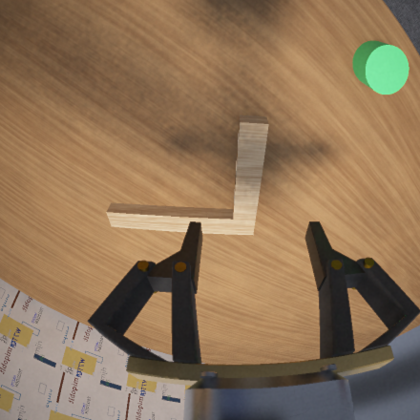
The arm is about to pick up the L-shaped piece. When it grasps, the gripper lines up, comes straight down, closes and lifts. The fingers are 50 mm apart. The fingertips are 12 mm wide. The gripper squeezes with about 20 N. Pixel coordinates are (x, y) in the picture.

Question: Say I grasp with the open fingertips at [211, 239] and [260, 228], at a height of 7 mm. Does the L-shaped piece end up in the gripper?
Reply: No.
